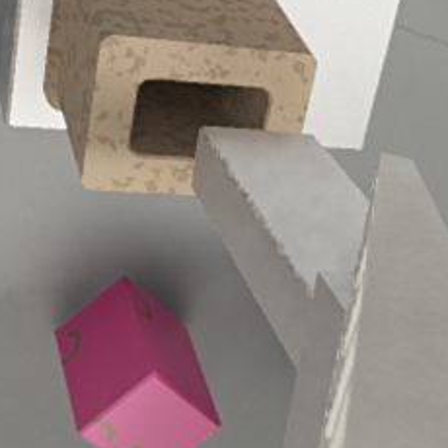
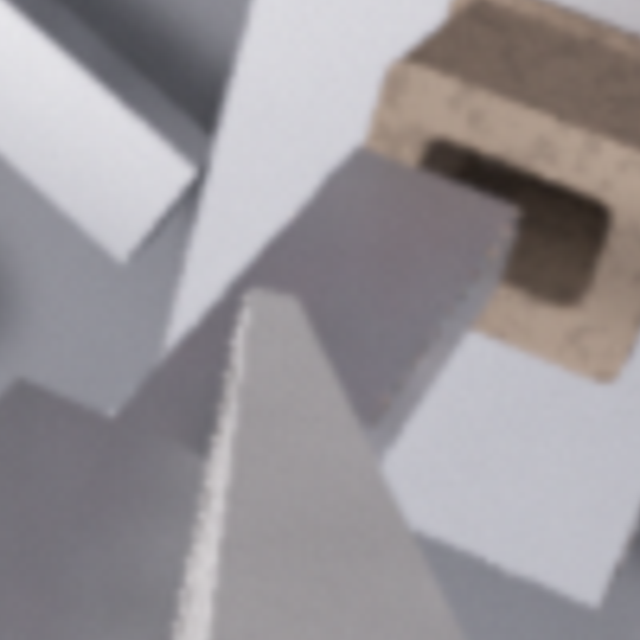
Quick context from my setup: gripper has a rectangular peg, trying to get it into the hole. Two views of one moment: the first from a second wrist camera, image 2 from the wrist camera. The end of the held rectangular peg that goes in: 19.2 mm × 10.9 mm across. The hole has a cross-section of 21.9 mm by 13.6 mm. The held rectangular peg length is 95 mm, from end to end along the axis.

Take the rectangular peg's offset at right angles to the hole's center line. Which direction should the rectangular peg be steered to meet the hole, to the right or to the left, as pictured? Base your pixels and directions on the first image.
It should be steered to the left.

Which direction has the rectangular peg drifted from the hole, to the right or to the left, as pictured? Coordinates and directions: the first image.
It has drifted to the right.

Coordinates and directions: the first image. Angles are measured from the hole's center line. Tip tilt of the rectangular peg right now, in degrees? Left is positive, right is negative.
+4°

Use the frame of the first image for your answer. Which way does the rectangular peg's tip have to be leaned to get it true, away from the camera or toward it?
Toward

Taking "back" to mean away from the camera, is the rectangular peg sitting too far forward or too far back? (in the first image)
too far back

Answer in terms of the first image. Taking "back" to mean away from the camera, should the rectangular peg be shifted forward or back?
forward

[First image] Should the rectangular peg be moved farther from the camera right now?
No
